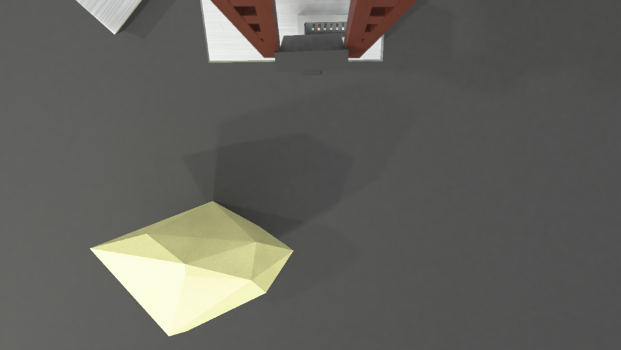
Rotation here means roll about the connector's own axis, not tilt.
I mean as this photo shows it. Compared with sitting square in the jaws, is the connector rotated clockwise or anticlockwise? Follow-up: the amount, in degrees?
2.7° anticlockwise
